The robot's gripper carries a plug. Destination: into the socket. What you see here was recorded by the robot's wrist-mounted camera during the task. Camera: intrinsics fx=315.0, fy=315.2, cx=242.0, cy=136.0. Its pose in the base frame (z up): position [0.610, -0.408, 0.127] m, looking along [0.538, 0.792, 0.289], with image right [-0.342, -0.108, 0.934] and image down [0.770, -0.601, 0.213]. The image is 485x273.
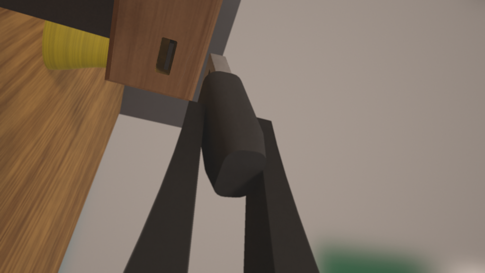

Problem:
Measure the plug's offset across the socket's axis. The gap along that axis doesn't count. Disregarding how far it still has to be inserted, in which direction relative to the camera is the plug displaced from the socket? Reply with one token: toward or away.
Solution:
toward
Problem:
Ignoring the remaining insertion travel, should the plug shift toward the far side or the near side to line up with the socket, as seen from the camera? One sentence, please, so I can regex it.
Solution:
It should shift toward the far side.
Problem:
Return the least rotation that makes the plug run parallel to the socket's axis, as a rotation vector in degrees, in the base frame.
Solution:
[6, 0, 0]
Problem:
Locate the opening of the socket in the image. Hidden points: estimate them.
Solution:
(165, 57)
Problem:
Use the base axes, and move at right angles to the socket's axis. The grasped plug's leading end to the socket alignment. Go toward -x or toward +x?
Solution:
+x
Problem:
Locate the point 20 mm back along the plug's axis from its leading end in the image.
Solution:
(223, 115)
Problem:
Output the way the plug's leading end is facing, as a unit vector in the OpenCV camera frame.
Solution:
[-0.20, -0.62, 0.76]
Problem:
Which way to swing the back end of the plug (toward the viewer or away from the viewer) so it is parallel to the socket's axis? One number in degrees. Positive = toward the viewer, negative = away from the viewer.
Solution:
+1
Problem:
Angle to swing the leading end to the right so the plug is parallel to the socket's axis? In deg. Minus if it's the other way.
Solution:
+6
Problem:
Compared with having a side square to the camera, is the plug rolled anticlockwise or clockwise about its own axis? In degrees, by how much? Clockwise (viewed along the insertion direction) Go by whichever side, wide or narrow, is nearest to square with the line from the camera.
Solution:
29° clockwise
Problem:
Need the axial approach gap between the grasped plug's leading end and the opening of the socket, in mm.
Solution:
20.6
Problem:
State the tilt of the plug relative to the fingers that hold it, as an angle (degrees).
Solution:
13
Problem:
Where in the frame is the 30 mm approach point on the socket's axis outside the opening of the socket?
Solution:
(155, 104)
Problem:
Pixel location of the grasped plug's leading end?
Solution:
(212, 74)
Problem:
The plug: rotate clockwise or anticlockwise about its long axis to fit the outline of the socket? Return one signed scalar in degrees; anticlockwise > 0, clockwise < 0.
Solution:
-2
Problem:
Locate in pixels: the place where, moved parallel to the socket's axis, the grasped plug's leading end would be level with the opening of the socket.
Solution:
(210, 46)
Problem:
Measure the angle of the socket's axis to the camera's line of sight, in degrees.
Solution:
24
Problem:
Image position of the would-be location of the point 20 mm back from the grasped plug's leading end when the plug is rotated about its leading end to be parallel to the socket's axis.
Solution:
(214, 114)
